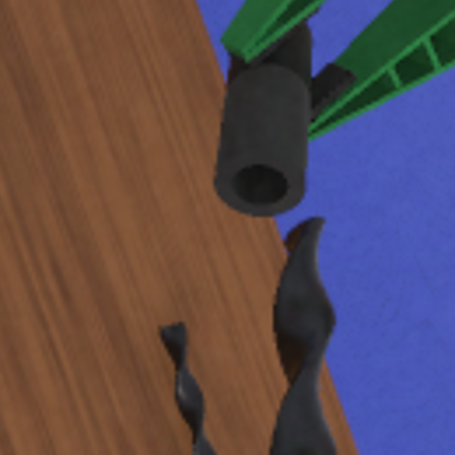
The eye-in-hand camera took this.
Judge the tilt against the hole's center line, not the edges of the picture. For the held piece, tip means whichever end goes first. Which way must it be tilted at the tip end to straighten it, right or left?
right

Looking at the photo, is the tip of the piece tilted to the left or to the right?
To the left.

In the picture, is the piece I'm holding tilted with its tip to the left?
Yes

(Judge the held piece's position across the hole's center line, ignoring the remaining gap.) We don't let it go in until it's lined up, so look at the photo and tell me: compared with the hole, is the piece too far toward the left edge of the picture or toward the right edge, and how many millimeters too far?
Toward the right edge, 9.1 mm

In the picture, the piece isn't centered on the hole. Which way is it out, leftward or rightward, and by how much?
Rightward, 9.1 mm

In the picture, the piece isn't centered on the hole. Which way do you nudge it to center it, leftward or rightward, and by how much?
Leftward, 9.1 mm

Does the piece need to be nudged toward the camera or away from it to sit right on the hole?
Away from it

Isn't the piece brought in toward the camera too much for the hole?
Yes
